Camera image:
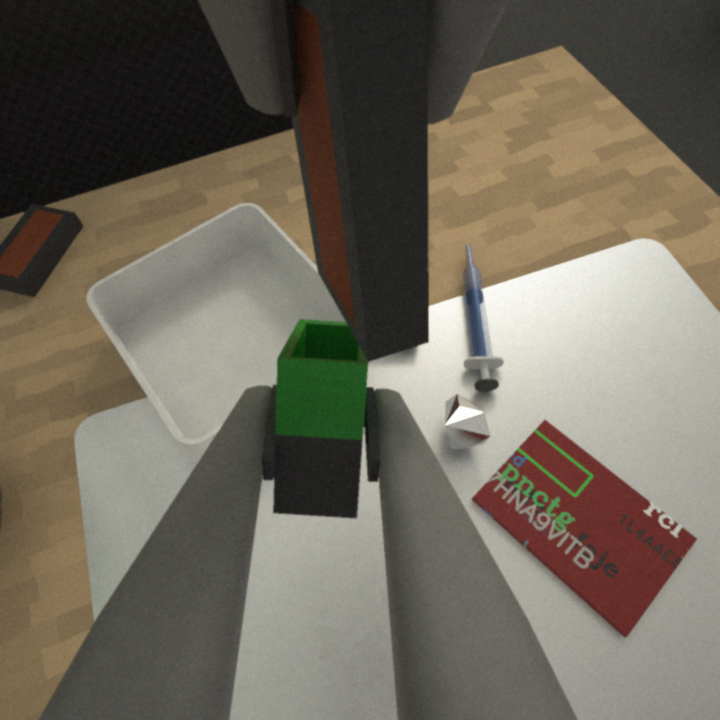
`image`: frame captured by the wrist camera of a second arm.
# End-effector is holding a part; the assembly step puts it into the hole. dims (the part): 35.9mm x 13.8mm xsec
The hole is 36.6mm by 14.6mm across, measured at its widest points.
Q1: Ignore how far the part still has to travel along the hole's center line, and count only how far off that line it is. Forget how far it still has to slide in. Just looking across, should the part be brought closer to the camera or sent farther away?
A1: farther away
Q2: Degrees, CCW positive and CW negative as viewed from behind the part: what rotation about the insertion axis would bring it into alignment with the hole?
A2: -21°
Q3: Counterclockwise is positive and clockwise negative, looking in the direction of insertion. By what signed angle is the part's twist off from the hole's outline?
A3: +21°
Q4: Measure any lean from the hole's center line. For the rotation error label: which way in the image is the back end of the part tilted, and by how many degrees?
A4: Left, 9°
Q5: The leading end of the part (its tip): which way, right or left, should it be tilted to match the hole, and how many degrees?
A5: Left, 9°
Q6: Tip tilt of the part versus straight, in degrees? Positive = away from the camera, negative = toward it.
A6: +28°
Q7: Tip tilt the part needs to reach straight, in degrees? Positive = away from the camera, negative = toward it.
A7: -28°
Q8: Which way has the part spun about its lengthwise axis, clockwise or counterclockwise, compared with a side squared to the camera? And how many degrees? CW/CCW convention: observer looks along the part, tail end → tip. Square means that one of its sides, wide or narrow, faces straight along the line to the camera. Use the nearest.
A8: Counterclockwise, 18°
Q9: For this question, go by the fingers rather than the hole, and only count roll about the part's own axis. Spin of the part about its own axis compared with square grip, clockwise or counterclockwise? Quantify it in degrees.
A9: Counterclockwise, 24°
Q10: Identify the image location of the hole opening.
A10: (328, 338)
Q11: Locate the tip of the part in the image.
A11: (369, 307)
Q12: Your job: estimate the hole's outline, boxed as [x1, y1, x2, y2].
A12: [289, 321, 359, 360]
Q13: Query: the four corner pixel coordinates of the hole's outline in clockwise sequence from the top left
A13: (306, 321), (359, 324), (358, 360), (289, 356)
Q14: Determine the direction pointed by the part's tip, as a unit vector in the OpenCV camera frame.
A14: [0.09, 0.72, 0.69]
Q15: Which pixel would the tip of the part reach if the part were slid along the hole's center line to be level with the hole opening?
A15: (366, 343)
